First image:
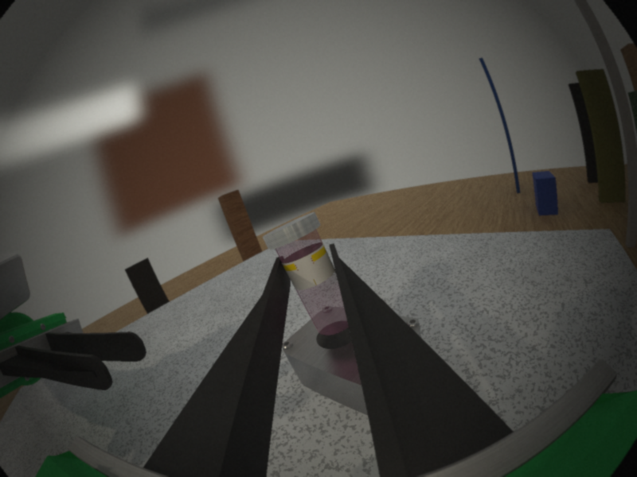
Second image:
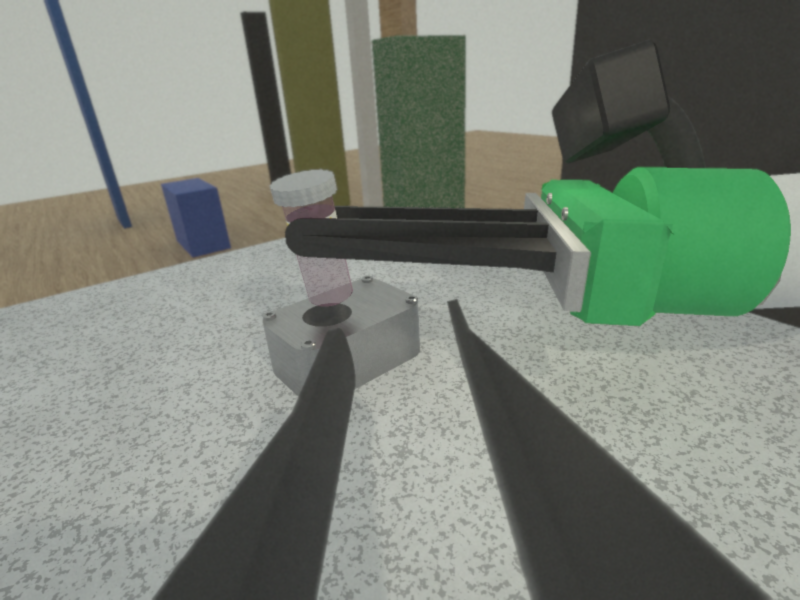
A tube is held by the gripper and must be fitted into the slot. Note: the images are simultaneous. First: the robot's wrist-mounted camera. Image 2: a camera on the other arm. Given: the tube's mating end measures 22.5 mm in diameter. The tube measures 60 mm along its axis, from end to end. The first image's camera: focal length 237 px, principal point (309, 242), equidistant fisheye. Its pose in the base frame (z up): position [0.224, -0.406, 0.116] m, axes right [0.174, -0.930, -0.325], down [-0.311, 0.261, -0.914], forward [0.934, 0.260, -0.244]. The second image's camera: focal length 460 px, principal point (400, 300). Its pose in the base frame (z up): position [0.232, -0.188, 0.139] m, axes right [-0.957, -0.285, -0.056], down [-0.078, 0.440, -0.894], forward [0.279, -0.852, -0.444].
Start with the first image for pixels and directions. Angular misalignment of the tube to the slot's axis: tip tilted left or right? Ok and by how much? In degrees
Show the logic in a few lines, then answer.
Tip at (336, 323)
50 mm back along its center line: (296, 241)
If it were straight, that would be at (306, 239)
The difference has a component of 10.1 px left
At about 2.08 px/mm, that's 10.1 / 2.08 = 4.9 mm
Its upper end leans asin(4.9 / 50) = 6° that way, so its tip points right
=> right, 6 degrees
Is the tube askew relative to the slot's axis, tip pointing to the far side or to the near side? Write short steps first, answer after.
If it were straight, the tube would be seen about 55° from end-on
It's seen about 60° from end-on
Its upper end leans 60 - 55 = 5° to the far side, so its tip points to the near side
=> near side
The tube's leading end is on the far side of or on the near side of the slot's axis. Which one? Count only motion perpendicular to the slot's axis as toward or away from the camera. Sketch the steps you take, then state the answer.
The first image: tip at (336, 323), slot at (337, 334)
The second image: tip at (331, 295), slot at (327, 314)
Let g be the gap along the axis, d the offset away from the first image's camera, and s the offset to the right in the first image
s ≈ 1.9 mm
In the first image it looks 5.8 mm out along the axis: 0.8 g + 0.6 d - 0.01 s = 5.8
In the second image it looks 3.4 mm across the axis (right is positive): -0.98 d + 0.21 s = 3.4
Solving: g = 9.6 mm, d = -3.1 mm
=> near side
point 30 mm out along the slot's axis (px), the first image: (321, 291)
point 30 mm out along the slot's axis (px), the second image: (319, 259)
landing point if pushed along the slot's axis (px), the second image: (333, 312)
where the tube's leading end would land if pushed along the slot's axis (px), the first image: (341, 335)
